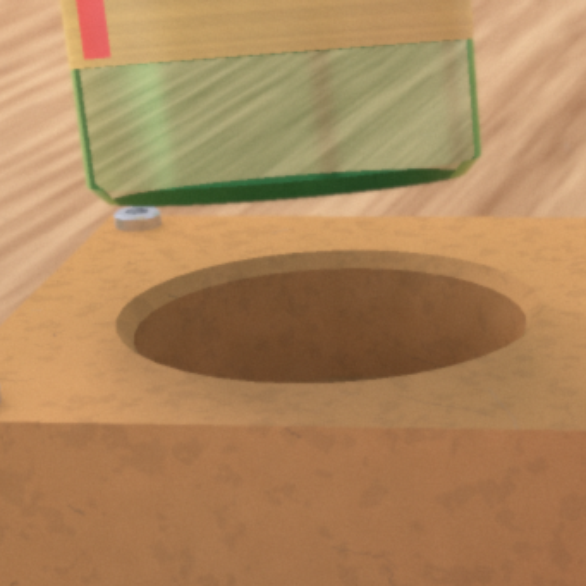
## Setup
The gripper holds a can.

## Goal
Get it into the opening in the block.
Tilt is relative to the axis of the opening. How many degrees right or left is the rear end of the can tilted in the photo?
2° left.
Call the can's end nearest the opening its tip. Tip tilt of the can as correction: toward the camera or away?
As correction, the tip should be tilted 10° away from the camera.
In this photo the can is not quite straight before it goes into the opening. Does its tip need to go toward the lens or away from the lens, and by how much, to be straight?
Away from the lens, 10°
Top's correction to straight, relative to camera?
10° toward the camera.
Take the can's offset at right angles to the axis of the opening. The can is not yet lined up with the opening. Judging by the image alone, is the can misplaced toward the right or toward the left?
Toward the left
